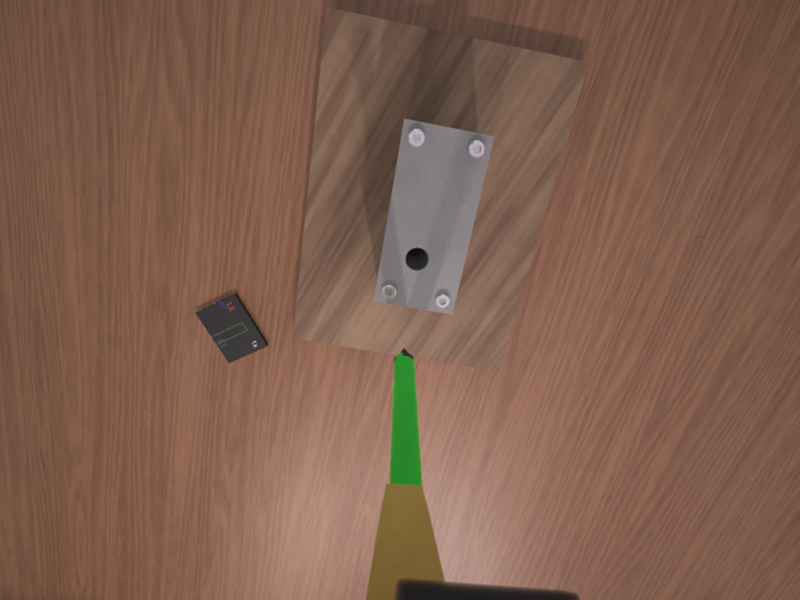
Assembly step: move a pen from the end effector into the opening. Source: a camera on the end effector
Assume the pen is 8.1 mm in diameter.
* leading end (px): (404, 349)
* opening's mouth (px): (417, 259)
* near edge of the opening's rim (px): (416, 247)
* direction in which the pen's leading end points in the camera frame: [0.01, -0.31, 0.95]
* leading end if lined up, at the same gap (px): (417, 259)
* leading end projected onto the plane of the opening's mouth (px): (404, 347)
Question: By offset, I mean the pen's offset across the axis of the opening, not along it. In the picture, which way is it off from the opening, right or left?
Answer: left
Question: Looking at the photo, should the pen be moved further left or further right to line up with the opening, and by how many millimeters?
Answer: Further right, 8.3 mm
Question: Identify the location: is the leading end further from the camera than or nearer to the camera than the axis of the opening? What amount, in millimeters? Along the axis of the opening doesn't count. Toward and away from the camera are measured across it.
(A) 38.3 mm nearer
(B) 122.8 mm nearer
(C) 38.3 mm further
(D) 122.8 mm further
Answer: C
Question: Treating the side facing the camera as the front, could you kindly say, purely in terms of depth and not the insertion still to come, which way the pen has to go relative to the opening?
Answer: Toward the front
